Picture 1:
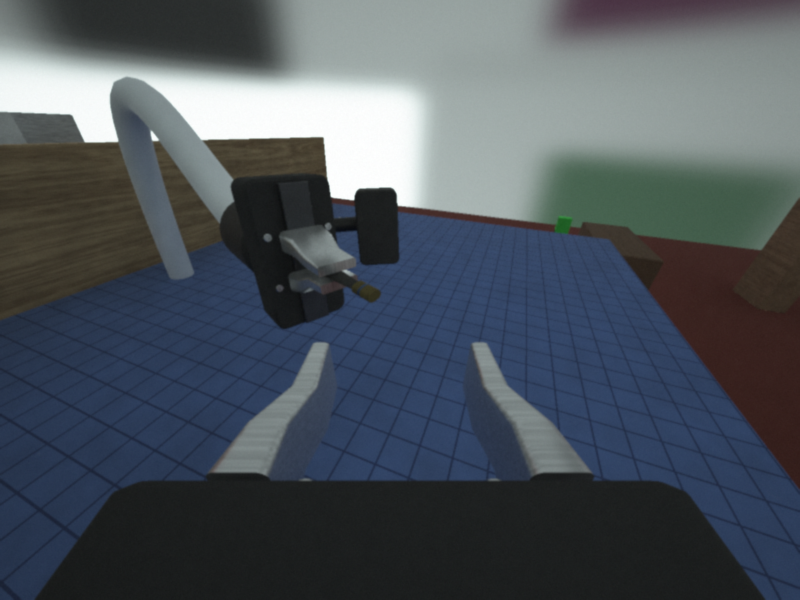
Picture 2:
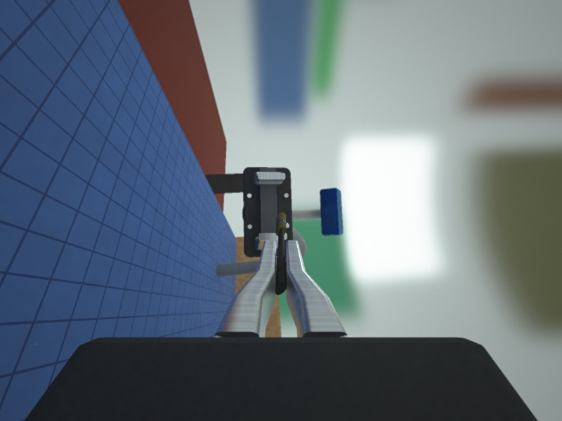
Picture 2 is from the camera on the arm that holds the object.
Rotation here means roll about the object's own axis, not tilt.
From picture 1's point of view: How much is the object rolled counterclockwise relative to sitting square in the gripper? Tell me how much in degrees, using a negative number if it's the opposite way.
19
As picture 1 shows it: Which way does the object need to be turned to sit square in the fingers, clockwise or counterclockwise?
Clockwise
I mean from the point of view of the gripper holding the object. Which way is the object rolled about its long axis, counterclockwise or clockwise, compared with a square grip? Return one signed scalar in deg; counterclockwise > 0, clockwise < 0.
-19
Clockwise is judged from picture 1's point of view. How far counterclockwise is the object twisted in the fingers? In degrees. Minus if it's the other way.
19
